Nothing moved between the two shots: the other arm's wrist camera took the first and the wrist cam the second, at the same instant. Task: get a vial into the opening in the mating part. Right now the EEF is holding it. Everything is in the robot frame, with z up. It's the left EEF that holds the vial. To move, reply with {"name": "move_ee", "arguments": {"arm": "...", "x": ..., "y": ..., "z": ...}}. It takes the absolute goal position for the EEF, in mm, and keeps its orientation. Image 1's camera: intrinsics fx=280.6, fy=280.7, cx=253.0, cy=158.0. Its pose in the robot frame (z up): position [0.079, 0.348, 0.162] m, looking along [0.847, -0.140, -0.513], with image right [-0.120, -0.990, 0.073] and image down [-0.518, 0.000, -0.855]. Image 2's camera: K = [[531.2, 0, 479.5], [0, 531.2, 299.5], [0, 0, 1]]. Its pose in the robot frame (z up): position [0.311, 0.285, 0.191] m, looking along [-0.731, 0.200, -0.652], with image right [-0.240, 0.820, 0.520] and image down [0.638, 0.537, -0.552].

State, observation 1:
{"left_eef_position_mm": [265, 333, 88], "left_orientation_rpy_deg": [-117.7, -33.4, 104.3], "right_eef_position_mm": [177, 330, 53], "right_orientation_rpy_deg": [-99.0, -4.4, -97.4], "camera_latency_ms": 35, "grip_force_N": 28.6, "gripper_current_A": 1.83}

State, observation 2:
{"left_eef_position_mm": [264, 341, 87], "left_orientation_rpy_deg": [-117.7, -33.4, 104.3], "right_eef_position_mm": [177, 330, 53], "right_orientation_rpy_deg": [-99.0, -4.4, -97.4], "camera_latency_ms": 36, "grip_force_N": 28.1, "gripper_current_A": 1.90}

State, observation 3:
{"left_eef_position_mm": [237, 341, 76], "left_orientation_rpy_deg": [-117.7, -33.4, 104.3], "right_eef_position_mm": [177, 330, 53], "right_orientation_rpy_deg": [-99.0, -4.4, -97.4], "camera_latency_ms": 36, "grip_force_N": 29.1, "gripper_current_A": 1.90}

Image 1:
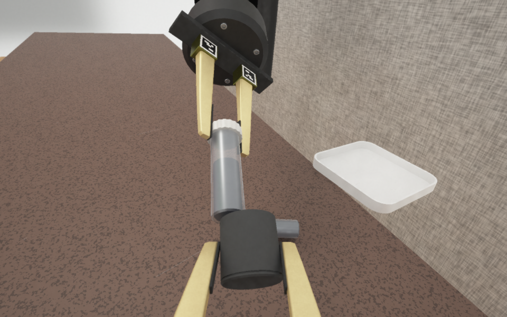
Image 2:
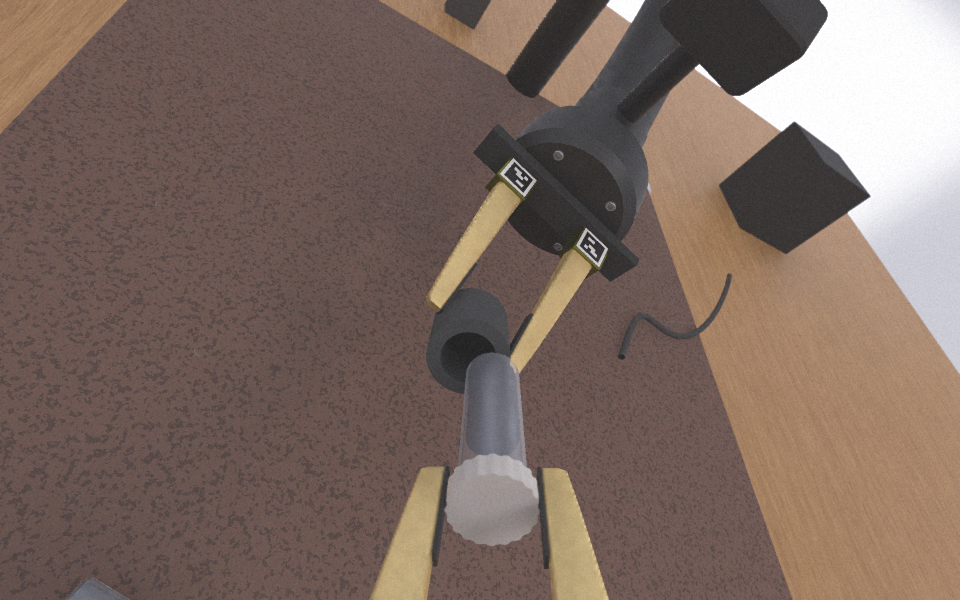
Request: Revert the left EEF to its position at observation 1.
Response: {"name": "move_ee", "arguments": {"arm": "left", "x": 265, "y": 333, "z": 88}}
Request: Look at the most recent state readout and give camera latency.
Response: 36 ms
